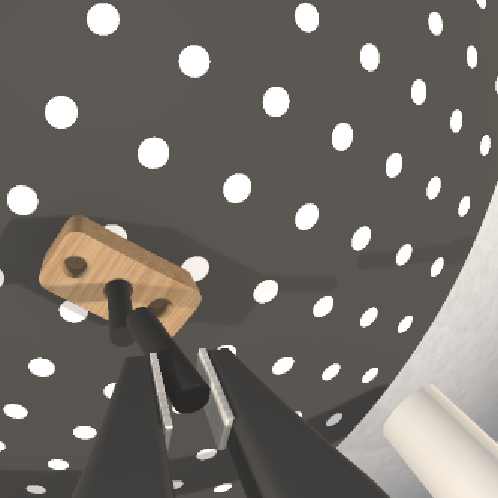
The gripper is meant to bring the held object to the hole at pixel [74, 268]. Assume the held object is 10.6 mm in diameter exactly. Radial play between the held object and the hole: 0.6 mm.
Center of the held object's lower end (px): (140, 319)
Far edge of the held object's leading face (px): (140, 330)
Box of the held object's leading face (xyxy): [126, 306, 154, 331]
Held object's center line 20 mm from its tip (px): (158, 347)
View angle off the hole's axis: 27.5 deg
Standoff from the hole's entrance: 44.2 mm
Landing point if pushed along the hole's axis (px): (130, 266)
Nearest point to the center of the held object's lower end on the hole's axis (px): (69, 322)

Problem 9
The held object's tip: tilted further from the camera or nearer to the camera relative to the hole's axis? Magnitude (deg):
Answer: Further, 4.5 deg

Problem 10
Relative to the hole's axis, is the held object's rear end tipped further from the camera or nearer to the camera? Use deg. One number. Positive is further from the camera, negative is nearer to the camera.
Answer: -4.5

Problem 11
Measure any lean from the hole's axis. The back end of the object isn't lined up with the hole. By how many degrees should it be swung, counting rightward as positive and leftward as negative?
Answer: -10.8°
